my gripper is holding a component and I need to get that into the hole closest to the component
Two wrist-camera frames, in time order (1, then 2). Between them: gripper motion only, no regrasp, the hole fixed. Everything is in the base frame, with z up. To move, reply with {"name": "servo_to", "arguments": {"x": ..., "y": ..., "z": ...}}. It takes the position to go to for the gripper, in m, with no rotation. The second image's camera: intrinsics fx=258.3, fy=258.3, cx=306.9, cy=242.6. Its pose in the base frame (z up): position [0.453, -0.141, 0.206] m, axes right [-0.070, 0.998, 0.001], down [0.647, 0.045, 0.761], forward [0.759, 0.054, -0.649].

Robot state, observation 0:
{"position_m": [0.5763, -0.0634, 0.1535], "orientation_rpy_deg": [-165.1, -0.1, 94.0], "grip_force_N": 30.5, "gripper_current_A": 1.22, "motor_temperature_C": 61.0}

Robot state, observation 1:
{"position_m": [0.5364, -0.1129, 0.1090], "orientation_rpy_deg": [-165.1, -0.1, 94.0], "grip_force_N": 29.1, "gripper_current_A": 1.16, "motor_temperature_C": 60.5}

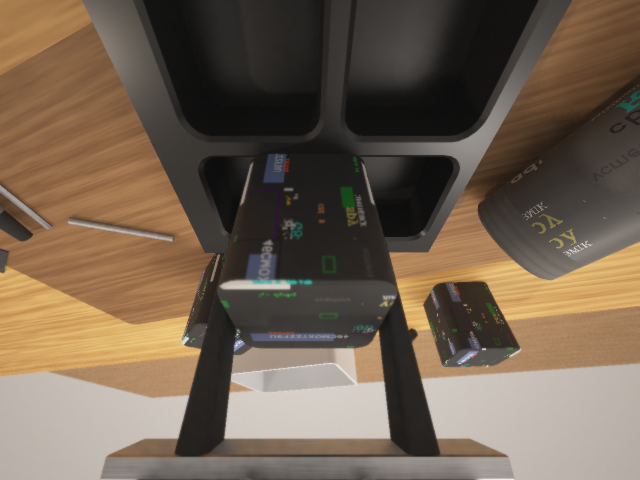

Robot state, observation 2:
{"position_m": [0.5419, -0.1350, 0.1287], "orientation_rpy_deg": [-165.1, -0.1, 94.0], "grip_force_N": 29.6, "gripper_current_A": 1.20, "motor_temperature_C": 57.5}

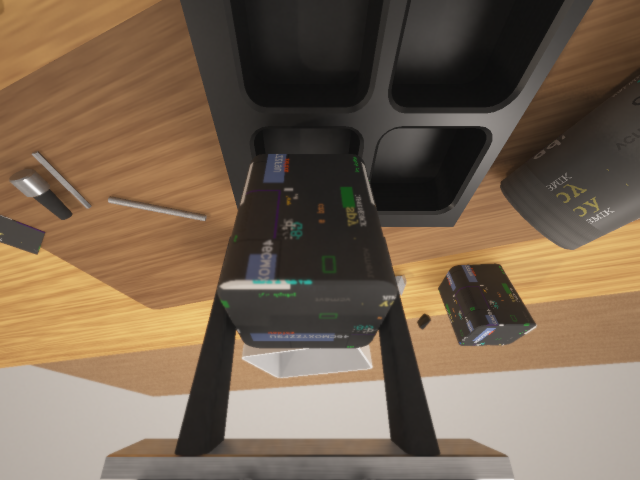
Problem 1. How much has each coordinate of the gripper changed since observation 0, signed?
[-0.0344, -0.0716, -0.0248]
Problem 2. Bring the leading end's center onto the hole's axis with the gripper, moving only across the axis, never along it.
{"name": "servo_to", "arguments": {"x": 0.5420, "y": -0.1352, "z": 0.1287}}
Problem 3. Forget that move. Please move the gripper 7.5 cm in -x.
{"name": "servo_to", "arguments": {"x": 0.4669, "y": -0.1350, "z": 0.1287}}
